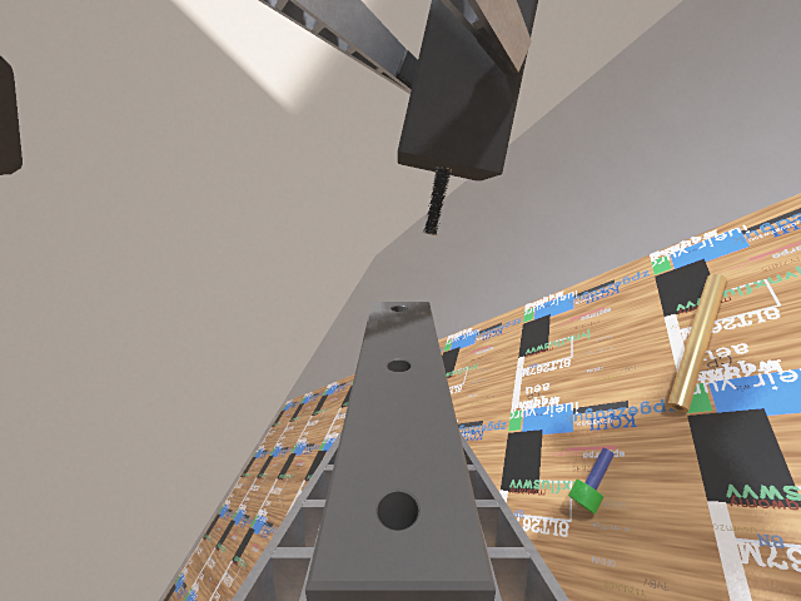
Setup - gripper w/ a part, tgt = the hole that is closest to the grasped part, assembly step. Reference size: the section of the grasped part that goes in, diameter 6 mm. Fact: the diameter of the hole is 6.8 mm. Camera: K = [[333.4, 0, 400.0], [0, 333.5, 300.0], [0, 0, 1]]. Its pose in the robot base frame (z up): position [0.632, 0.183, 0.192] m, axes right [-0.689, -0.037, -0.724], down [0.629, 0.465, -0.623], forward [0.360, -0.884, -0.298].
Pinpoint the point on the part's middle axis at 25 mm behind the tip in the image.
(445, 163)
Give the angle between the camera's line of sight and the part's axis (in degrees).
87
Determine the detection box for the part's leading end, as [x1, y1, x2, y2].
[422, 232, 437, 235]
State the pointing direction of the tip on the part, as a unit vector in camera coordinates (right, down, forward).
[-0.19, 0.94, 0.27]
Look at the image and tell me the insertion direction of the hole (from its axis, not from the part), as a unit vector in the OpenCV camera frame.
[0.00, 0.94, 0.35]
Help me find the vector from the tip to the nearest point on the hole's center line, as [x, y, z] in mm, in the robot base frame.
[8.2, -2.9, 8.0]
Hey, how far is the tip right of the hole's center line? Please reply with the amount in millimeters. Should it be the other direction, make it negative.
11.5
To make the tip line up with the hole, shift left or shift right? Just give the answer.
Left
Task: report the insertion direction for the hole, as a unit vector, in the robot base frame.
[0.71, 0.13, -0.69]
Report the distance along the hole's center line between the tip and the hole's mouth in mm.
31.1 mm
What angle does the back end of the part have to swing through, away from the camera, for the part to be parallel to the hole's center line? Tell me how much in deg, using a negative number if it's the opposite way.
-5
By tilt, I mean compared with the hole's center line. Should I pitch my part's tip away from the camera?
Yes.
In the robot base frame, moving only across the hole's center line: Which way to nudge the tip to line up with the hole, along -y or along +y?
-y
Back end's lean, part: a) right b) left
a
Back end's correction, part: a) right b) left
b
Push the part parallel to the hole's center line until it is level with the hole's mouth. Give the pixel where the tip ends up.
(427, 311)
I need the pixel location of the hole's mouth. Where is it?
(399, 308)
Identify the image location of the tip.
(429, 234)
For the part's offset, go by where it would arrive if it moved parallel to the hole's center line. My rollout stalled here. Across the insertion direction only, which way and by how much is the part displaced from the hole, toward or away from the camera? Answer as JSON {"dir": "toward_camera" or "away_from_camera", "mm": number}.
{"dir": "toward_camera", "mm": 2.9}
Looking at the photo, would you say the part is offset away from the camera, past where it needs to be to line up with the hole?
No
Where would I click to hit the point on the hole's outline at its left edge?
(391, 308)
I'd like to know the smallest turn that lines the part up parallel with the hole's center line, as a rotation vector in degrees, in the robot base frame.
[-4, 11, -3]
